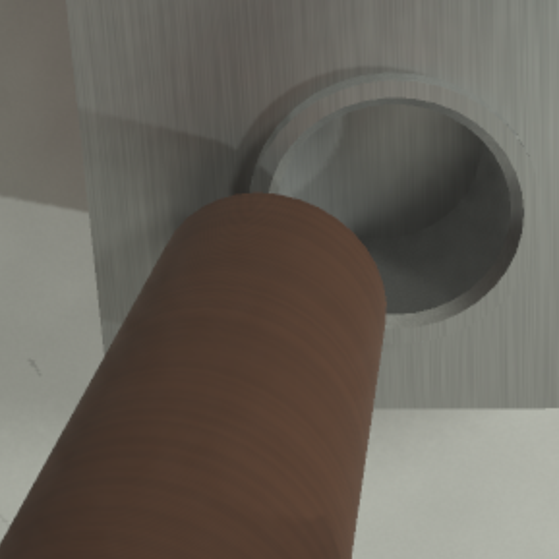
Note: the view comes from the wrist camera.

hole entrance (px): (393,216)
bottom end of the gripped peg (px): (268,299)
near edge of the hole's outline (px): (384,108)
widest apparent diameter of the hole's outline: 235 px
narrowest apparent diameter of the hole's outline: 210 px
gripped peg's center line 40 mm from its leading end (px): (202,494)
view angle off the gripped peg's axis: 30°
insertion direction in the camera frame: [0.14, -0.27, 0.95]
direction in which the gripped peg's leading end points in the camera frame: [0.29, -0.27, 0.92]
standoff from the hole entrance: 8.4 mm
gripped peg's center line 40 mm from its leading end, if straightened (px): (265,499)
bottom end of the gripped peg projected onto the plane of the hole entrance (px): (269,269)

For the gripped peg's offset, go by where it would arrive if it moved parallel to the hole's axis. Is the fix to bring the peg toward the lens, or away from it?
Toward the lens, 6.6 mm.

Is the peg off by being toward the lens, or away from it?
Away from the lens, 6.6 mm.

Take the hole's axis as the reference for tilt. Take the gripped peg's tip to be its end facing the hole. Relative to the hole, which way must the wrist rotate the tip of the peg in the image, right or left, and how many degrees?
Left, 9 degrees

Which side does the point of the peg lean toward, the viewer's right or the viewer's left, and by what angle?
The viewer's right, 9°

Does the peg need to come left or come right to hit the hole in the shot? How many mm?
Right, 17.0 mm

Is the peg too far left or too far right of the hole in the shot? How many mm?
Left, 17.0 mm
